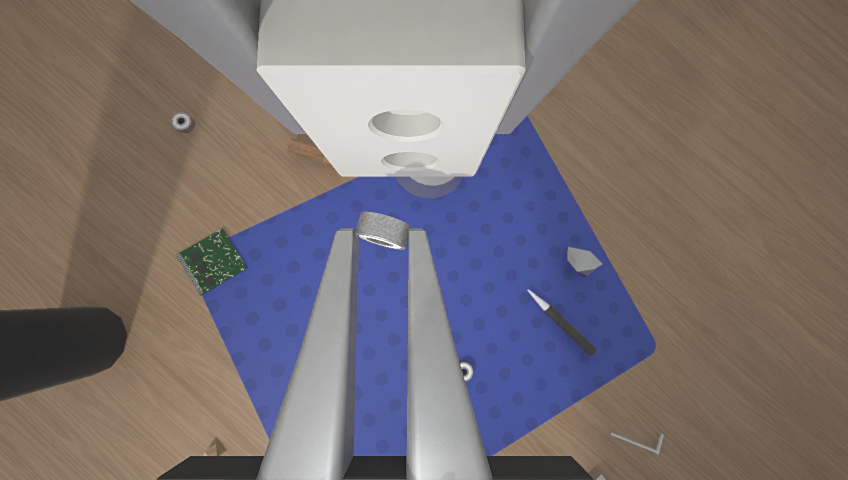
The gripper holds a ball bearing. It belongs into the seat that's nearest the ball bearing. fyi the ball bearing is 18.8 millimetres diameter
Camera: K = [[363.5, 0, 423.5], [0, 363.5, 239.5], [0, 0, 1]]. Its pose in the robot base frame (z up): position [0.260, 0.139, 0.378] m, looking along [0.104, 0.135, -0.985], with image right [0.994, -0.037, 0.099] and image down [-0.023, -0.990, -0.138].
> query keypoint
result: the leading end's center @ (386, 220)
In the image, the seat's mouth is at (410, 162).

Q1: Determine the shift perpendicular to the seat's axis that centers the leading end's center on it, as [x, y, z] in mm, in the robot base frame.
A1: [8.5, -0.3, 1.6]
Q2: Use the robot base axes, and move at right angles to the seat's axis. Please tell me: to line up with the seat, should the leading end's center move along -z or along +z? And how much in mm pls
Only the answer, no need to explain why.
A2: +z, 1.6 mm
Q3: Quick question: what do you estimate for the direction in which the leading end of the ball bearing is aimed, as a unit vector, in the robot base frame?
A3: [0.30, 0.95, -0.01]
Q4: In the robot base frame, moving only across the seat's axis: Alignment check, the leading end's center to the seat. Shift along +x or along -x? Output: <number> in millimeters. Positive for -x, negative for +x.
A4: -8.5
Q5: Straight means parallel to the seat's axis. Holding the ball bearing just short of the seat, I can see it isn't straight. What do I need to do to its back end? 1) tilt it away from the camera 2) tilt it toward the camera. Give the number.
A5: 1
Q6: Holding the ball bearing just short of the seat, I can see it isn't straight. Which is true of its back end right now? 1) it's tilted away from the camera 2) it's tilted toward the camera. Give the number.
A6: 2
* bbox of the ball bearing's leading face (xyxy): [361, 211, 411, 229]
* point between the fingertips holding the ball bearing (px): (382, 231)
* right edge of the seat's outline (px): (436, 162)
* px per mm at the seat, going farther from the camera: 0.9
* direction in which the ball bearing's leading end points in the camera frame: [0.26, -0.95, 0.17]
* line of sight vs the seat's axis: 71.6°
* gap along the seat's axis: 21.5 mm
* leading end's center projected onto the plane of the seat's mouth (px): (386, 162)
